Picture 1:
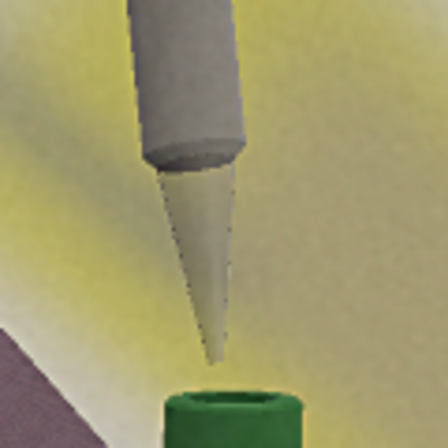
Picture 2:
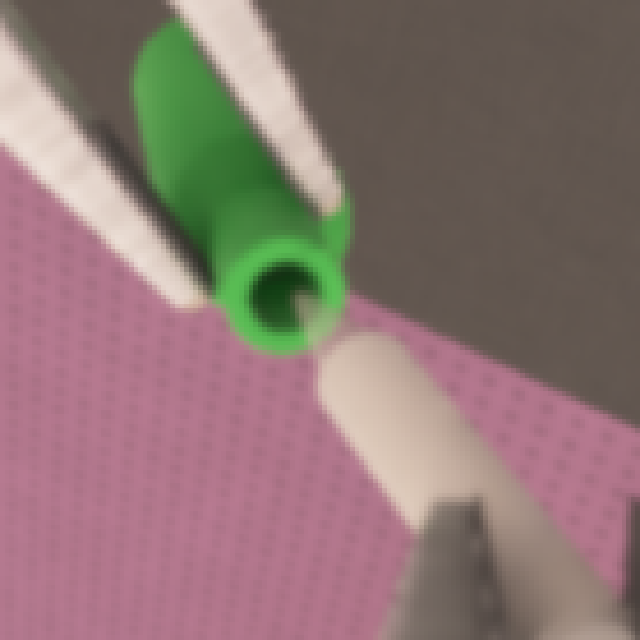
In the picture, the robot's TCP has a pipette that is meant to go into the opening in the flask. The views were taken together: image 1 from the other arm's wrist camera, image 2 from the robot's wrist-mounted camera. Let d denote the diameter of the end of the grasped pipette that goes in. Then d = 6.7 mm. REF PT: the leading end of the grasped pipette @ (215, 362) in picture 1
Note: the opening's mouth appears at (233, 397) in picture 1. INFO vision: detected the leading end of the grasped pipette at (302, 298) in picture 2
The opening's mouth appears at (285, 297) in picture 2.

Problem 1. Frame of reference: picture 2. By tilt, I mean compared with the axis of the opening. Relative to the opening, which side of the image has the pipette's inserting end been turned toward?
Left

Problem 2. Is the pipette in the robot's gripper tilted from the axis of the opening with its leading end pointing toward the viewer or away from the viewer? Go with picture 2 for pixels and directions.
Toward

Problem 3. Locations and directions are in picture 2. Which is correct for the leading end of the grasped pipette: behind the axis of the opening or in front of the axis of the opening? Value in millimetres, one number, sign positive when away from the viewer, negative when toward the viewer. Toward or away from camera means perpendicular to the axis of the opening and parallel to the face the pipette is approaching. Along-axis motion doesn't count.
0

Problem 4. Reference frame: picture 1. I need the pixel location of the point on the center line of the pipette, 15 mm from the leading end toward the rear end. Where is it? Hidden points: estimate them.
(197, 183)

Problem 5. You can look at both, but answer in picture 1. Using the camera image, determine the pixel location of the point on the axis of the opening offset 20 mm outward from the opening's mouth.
(238, 153)

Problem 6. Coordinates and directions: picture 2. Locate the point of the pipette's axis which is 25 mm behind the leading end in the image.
(394, 415)

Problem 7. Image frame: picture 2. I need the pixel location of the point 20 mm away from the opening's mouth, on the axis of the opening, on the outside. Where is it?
(313, 372)

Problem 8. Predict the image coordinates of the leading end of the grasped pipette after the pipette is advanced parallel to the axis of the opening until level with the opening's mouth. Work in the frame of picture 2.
(298, 287)

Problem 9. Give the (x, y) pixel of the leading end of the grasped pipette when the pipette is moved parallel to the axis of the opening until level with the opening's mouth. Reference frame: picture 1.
(215, 398)
